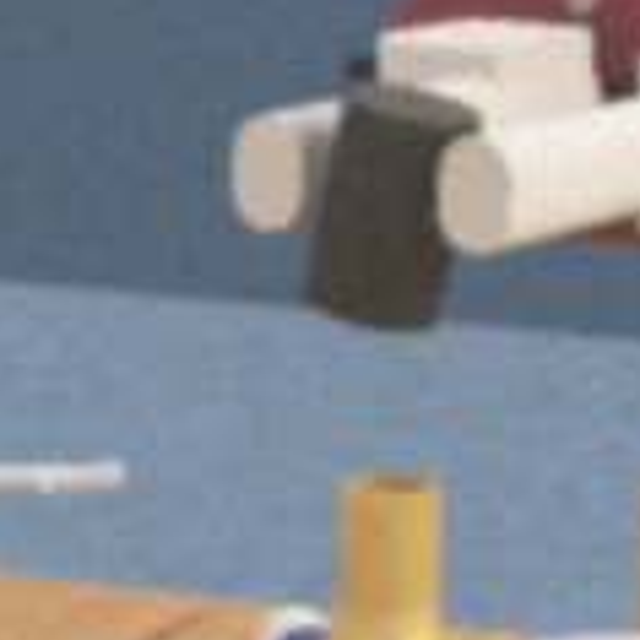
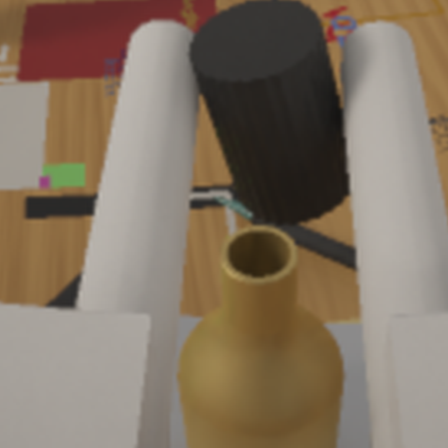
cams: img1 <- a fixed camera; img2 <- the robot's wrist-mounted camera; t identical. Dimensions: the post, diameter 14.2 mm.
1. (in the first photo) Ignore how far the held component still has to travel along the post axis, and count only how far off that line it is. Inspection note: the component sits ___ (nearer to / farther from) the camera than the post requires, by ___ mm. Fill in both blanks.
Farther from, 6 mm
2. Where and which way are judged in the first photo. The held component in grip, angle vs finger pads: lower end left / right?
Left
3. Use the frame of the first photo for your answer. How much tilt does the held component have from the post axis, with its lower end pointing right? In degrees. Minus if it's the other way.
-11
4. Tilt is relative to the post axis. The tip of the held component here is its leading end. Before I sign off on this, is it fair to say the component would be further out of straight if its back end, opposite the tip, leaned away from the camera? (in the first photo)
No
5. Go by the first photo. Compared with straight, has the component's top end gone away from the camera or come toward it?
Toward
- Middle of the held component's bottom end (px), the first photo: [369, 308]
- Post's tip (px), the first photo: [391, 484]
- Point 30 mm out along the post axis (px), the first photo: [395, 270]
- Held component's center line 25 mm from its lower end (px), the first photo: [406, 137]
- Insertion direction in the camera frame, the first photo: [-0.02, 0.99, 0.14]
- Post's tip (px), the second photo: [259, 253]
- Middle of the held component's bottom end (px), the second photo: [296, 180]
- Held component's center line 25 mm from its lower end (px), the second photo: [262, 63]
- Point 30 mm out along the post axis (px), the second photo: [257, 134]
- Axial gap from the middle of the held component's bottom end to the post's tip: 23 mm
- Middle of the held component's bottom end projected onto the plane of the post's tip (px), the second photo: [294, 269]
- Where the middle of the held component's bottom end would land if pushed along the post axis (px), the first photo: [365, 473]
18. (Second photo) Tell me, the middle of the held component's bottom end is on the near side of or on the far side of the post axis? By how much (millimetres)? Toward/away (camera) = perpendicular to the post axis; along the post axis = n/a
Near side, 4 mm
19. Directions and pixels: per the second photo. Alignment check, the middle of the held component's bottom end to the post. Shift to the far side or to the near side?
Far side
